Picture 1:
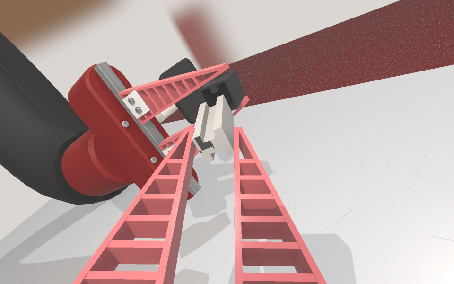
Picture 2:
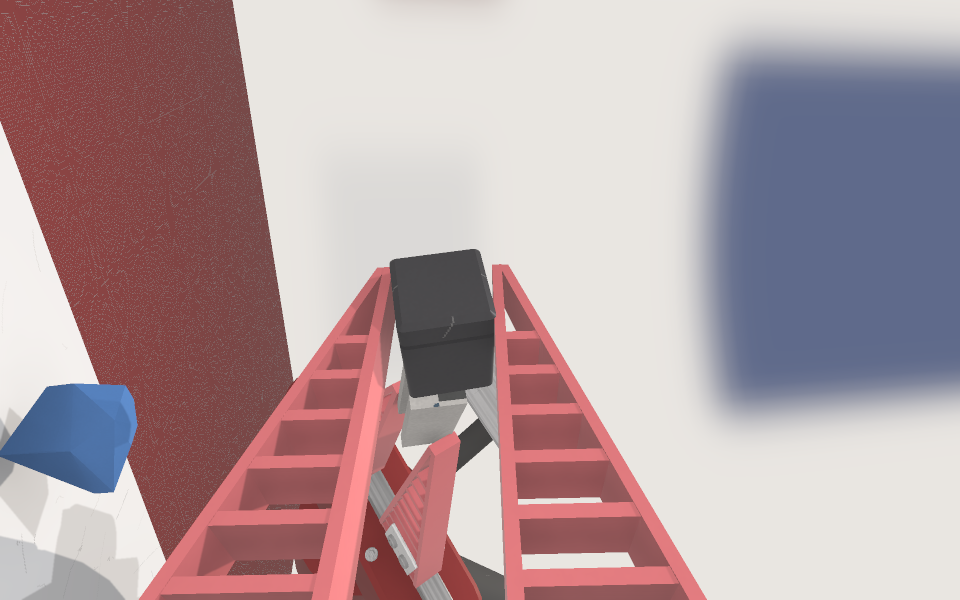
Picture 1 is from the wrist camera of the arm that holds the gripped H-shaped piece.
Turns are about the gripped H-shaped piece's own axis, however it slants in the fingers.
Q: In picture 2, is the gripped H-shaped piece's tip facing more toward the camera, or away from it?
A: toward
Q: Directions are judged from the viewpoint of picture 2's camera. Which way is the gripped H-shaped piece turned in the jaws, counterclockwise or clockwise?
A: clockwise
